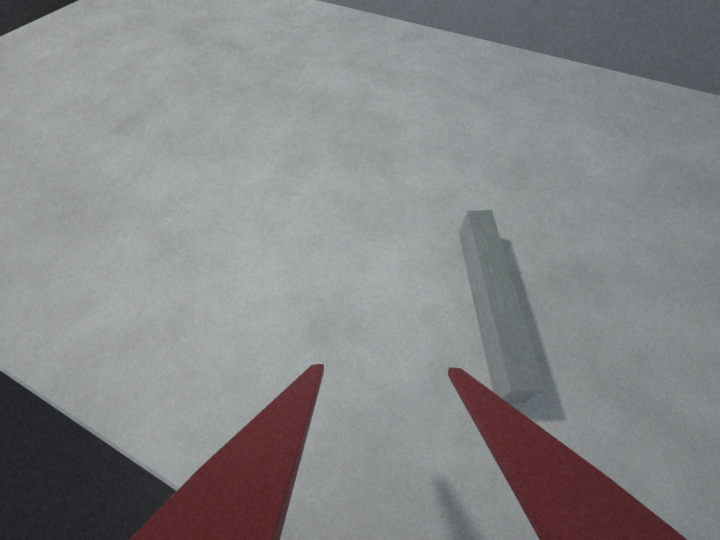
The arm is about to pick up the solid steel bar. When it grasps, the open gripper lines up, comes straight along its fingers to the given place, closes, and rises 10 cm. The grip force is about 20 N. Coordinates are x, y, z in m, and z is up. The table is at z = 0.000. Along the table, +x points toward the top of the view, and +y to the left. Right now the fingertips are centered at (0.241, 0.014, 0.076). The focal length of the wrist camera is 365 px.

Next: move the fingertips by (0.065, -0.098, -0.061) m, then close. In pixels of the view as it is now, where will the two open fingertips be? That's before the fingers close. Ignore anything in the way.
(496, 296) and (572, 298)

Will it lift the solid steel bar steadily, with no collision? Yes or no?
No
